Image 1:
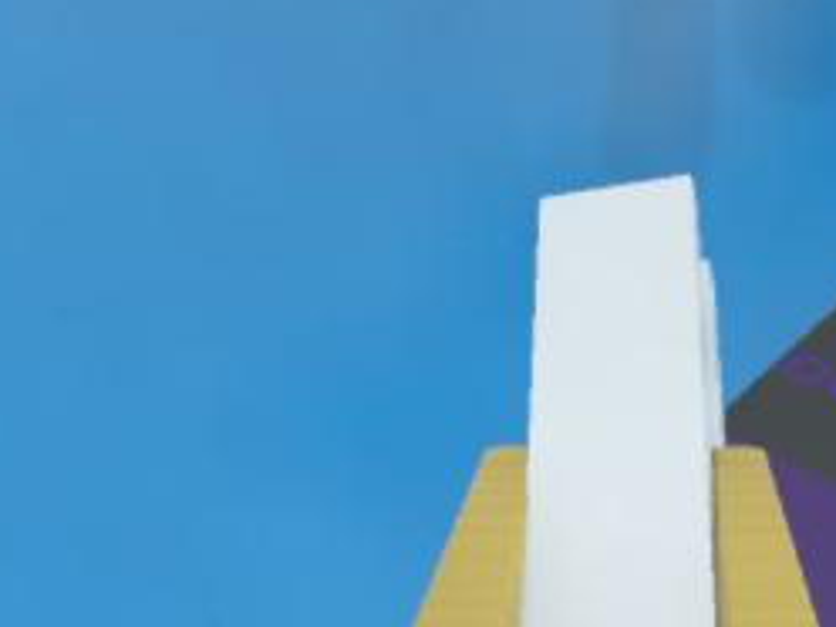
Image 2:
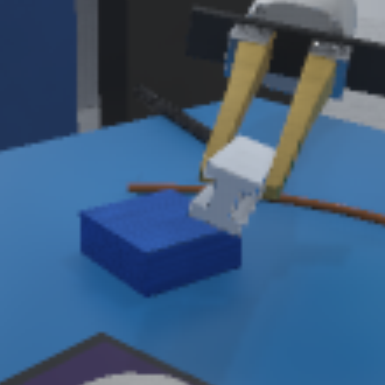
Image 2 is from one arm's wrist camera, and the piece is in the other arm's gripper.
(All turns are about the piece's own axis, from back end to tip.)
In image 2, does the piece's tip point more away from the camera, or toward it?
Toward
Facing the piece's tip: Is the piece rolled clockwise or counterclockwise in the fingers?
Clockwise
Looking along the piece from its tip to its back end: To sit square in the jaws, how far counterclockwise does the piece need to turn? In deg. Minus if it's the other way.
10.3
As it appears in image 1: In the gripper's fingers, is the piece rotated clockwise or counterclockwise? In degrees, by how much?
Counterclockwise, 10.3°
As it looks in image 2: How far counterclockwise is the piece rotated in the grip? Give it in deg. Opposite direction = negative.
-10.3
